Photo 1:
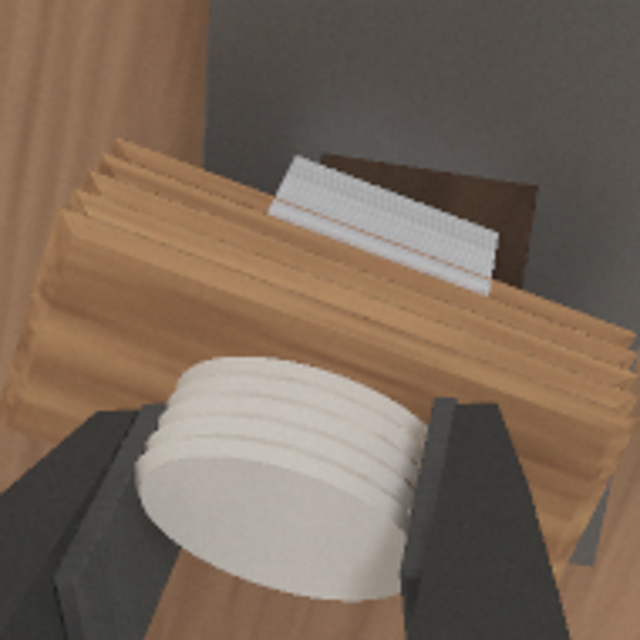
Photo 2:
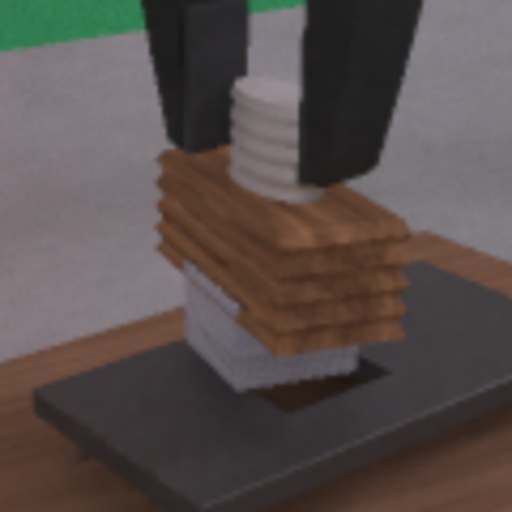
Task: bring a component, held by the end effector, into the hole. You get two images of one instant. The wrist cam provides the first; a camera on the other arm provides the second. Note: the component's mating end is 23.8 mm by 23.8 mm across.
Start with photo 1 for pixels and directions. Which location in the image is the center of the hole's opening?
(419, 263)
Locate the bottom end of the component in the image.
(364, 279)
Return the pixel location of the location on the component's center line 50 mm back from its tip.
(282, 530)
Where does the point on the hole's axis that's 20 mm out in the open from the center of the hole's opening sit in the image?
(396, 355)
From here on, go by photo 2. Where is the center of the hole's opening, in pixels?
(299, 369)
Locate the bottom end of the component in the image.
(268, 357)
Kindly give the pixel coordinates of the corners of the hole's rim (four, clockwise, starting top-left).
(206, 366), (308, 330), (393, 372), (289, 413)
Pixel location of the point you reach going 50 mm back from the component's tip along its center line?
(277, 91)
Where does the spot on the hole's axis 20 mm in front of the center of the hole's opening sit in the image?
(298, 267)
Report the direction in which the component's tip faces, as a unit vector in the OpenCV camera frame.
[-0.04, 0.96, 0.28]
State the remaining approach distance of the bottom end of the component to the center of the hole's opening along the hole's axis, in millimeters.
1 mm
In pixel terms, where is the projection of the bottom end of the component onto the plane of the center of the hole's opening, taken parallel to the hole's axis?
(268, 362)
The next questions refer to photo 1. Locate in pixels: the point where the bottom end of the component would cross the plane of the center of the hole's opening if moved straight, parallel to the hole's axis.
(365, 274)
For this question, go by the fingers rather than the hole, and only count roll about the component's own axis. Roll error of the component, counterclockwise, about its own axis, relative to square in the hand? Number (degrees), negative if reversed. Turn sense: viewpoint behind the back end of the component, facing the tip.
-24
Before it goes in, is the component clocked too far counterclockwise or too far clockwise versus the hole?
clockwise
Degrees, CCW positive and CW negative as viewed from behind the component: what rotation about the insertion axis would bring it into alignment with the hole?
14°
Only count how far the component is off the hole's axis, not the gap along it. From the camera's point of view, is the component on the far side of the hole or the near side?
The far side
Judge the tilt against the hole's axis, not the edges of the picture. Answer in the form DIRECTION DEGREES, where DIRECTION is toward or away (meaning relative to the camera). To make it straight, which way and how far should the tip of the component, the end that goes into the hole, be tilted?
toward 4
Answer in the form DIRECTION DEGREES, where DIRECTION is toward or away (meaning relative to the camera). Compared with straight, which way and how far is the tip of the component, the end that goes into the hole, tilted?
away 4
